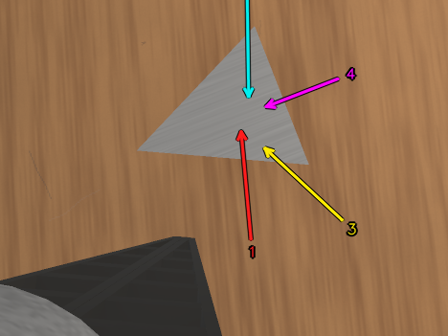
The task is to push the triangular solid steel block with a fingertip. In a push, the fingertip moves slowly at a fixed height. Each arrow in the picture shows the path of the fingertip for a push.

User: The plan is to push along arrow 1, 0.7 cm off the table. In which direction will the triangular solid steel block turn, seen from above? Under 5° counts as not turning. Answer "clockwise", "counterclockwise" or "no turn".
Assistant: no turn
